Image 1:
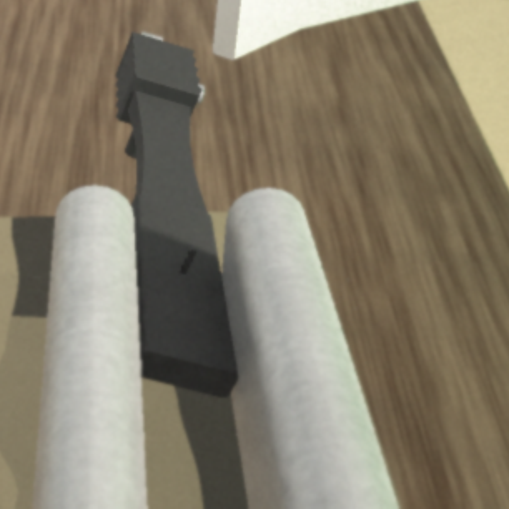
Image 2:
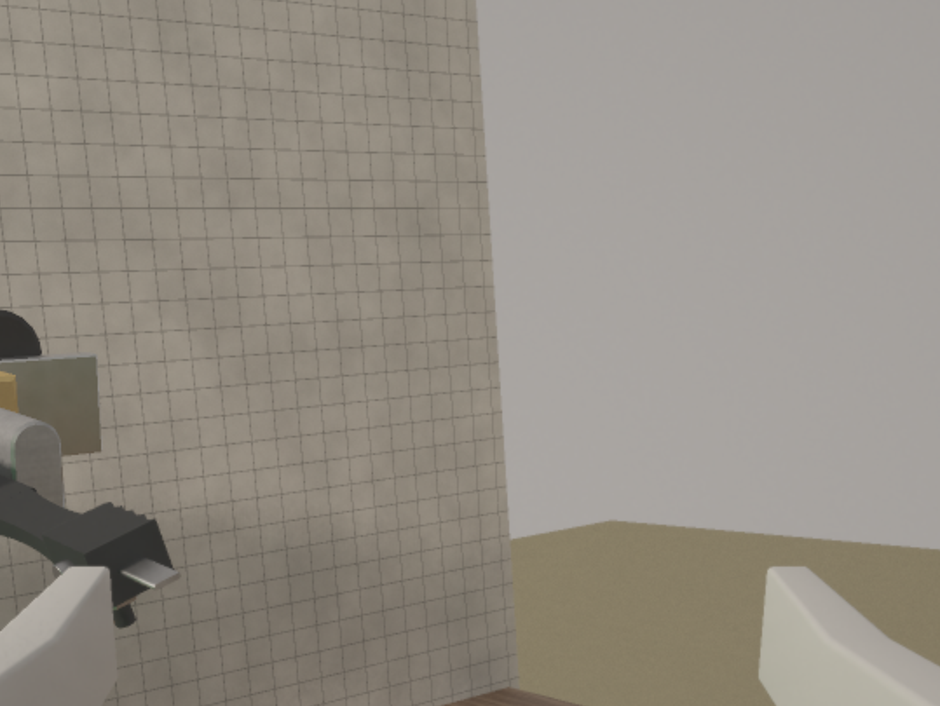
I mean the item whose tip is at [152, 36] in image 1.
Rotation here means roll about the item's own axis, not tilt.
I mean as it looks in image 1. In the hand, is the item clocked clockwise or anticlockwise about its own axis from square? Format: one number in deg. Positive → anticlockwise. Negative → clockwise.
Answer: -17
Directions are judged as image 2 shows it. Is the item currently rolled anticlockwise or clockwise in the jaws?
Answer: anticlockwise
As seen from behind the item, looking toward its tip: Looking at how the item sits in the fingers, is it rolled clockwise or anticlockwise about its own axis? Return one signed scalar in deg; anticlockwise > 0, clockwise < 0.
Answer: -17
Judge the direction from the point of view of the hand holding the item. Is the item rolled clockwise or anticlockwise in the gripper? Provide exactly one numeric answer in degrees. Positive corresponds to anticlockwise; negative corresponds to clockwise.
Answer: -17
